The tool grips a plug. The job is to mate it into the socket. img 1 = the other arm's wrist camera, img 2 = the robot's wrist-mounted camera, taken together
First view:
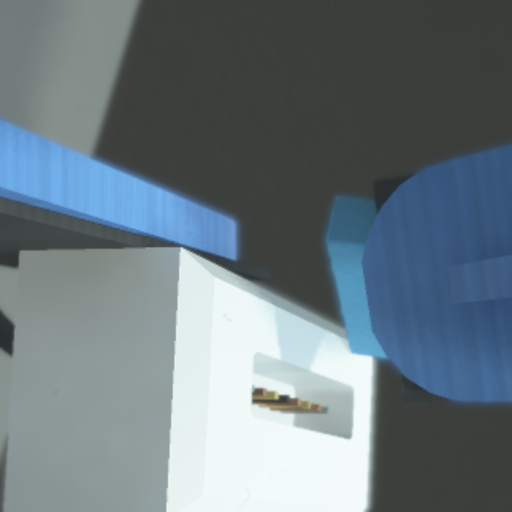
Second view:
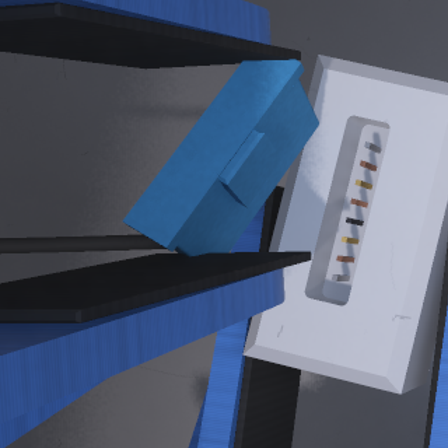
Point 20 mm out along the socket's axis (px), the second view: [290, 194]
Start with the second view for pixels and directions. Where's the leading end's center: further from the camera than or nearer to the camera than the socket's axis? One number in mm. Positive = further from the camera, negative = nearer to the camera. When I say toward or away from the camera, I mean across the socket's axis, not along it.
11.5
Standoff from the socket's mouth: 3.0 mm
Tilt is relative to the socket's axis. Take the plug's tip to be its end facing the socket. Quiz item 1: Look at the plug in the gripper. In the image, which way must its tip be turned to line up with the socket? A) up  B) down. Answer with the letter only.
A
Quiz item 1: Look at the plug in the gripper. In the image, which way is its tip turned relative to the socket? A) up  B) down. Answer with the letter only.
B
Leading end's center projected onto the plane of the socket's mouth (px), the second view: [261, 189]
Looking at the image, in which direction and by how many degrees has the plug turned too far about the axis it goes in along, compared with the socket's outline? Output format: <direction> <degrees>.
clockwise 17
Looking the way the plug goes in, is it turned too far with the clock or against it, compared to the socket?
With it
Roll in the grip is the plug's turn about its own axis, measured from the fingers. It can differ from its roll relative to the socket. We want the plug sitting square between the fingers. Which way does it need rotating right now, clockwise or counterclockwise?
It needs rotating counterclockwise, by 33°.
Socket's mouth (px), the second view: [347, 209]
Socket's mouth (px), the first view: [308, 400]
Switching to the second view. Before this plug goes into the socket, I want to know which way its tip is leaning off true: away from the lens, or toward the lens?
Away from the lens
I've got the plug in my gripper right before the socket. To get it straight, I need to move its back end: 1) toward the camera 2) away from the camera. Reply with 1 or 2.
2
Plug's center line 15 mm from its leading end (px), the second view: [219, 146]
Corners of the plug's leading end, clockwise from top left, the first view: [334, 192], [358, 313], [350, 355], [324, 242]
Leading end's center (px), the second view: [252, 187]
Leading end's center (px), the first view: [343, 281]
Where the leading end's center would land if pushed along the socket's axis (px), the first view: [313, 282]
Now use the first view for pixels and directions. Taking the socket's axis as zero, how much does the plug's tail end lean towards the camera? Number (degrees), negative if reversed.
-12
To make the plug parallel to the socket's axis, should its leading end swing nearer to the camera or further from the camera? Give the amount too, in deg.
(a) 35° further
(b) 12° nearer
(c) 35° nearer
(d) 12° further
d
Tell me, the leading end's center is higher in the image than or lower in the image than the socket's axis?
Higher
